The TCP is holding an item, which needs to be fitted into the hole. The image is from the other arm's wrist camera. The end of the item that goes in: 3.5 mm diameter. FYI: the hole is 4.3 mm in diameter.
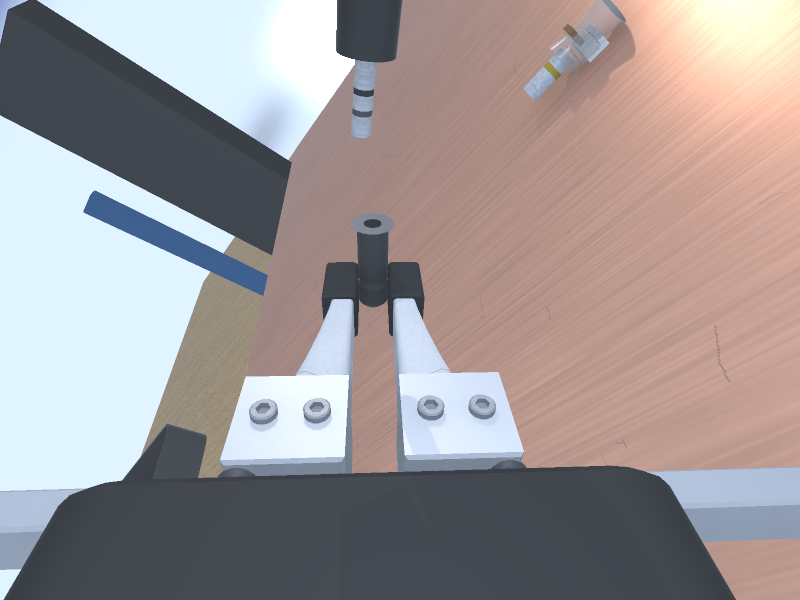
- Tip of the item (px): (360, 136)
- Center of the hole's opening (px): (372, 223)
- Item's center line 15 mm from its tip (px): (366, 46)
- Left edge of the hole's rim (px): (363, 223)
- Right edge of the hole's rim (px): (381, 223)
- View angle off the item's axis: 68°
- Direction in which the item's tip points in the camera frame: [-0.12, 0.75, 0.65]
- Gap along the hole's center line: 24 mm
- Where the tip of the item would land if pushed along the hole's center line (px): (363, 249)
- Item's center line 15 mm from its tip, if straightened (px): (358, 44)
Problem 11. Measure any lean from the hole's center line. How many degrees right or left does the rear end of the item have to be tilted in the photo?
5° left.
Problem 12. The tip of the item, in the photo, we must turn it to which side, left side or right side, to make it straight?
right
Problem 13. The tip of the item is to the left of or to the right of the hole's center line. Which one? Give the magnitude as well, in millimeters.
2 mm left
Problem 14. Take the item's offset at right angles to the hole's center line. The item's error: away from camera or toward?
Toward the camera.
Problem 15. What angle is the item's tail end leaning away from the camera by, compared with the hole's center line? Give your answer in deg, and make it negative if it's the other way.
-3
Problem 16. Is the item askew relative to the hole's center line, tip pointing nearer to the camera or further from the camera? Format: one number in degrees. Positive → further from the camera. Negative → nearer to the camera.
3
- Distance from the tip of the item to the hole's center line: 12 mm
